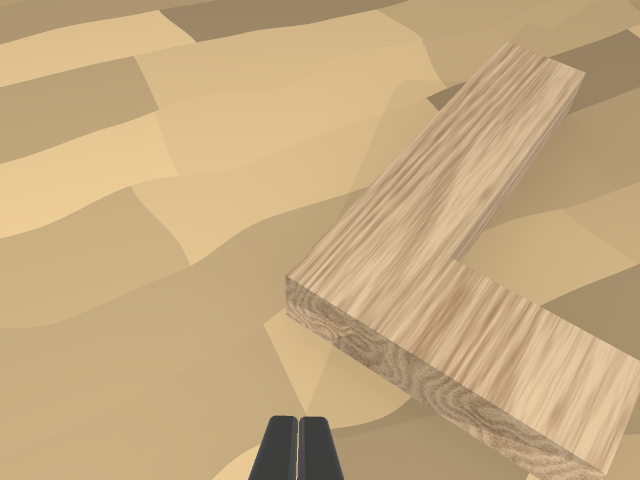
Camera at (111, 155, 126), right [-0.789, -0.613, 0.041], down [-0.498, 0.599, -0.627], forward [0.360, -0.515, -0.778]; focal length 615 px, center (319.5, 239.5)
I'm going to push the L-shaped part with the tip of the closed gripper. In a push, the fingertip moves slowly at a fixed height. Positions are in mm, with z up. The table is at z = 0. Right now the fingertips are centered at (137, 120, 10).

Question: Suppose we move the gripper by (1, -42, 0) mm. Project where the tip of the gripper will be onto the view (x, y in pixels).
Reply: (411, 298)

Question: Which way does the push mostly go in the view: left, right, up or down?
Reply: up

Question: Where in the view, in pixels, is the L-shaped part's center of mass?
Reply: (466, 225)

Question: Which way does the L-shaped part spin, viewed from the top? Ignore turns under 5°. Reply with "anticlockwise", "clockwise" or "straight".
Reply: straight
